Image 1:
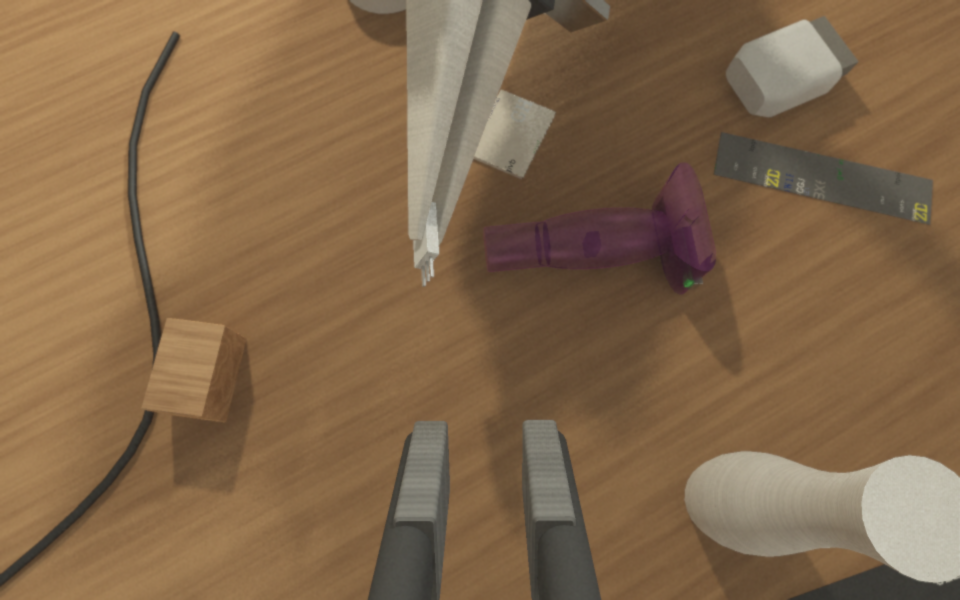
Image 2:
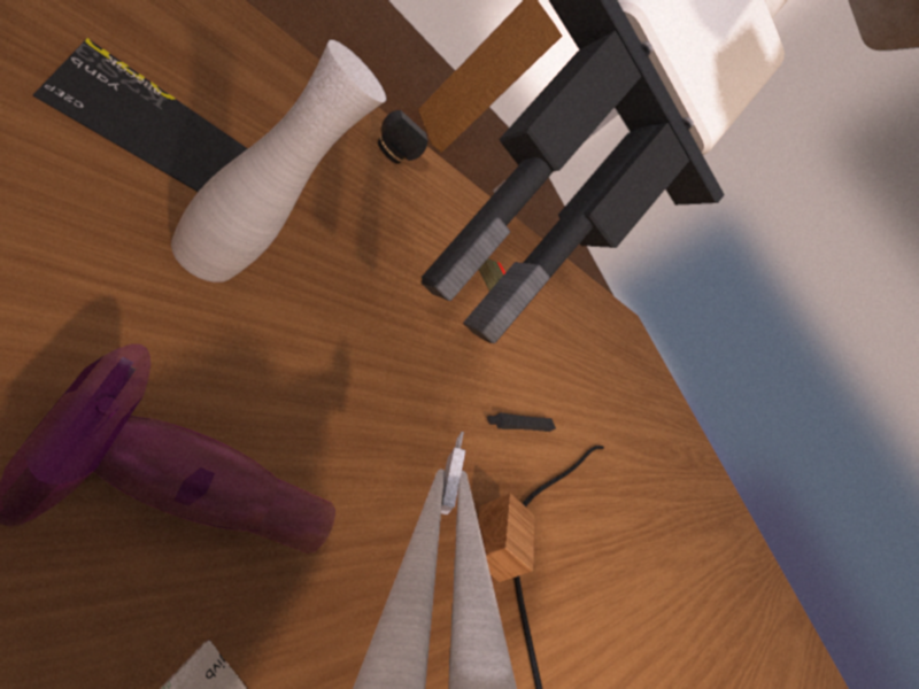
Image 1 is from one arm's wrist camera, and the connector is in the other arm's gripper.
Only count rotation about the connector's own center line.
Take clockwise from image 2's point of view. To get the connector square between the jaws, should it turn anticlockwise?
yes
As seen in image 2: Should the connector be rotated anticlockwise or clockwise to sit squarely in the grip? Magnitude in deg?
14 degrees anticlockwise
